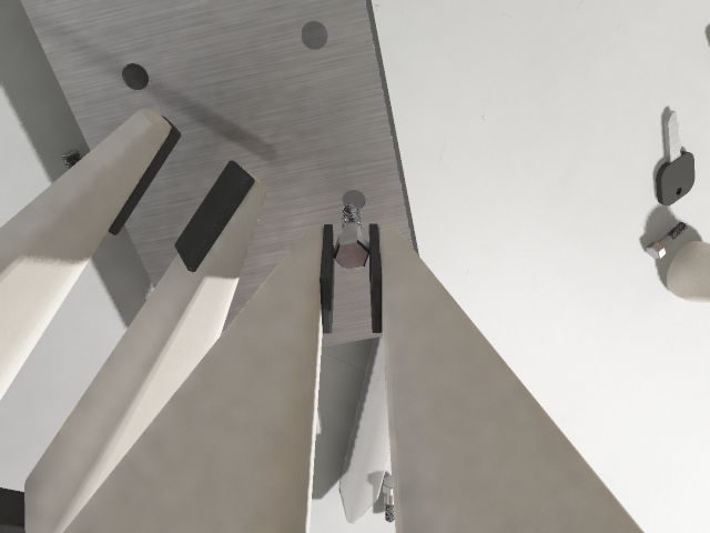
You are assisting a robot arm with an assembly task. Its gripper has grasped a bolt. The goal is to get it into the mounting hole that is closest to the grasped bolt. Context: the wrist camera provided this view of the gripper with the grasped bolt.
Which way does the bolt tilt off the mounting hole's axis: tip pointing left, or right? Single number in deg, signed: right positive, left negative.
0

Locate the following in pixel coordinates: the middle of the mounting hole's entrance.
(353, 200)

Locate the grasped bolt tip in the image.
(351, 211)

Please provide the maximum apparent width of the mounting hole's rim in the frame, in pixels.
23 px

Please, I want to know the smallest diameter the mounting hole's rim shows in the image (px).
21 px

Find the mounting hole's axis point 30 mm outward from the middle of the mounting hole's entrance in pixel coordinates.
(354, 254)

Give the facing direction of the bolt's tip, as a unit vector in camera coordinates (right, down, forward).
[0.00, -0.52, 0.85]

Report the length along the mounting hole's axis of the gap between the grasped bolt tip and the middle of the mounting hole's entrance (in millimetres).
7.0 mm

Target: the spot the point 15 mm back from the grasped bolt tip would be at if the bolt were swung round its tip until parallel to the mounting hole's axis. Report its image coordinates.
(351, 237)

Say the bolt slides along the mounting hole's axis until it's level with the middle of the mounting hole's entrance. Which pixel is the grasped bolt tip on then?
(351, 200)
